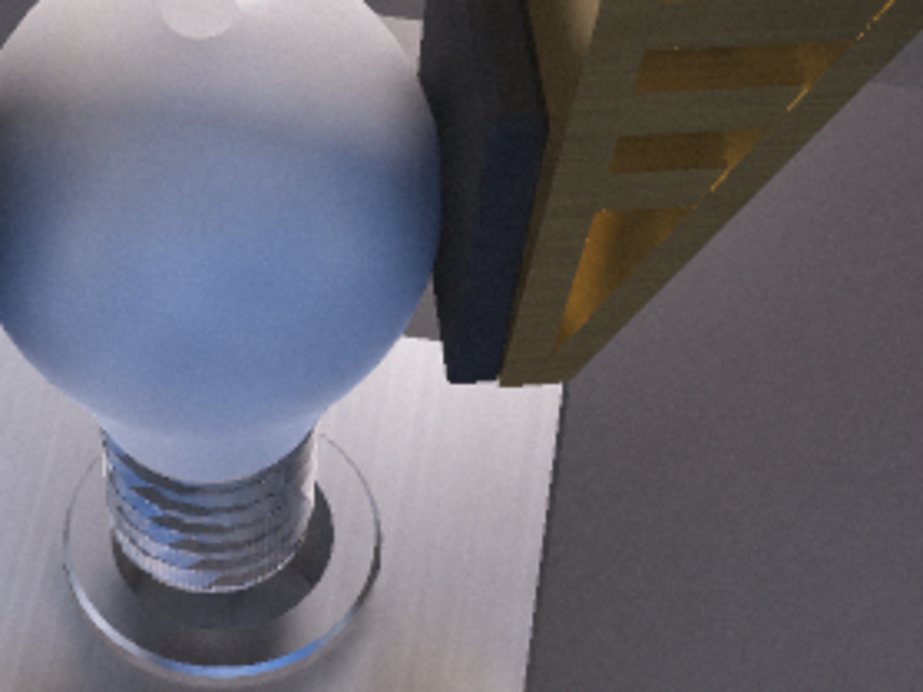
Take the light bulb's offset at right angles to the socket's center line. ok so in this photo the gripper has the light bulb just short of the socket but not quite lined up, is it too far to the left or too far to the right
too far to the left

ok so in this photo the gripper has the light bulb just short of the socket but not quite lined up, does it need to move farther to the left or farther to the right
farther to the right

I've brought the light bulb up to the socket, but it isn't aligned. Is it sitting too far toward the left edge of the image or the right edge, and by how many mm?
The left edge, 0.6 mm
